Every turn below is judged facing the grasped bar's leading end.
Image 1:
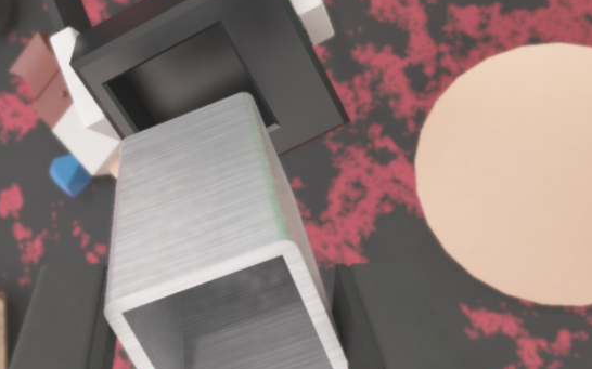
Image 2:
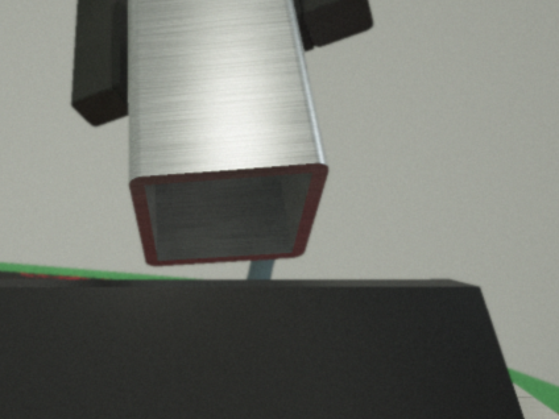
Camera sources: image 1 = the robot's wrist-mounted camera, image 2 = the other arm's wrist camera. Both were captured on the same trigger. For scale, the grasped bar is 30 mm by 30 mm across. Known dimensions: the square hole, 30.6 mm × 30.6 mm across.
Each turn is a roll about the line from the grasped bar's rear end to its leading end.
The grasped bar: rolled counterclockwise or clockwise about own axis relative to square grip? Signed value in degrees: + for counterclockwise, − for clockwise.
-23
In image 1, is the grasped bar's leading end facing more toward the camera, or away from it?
Away
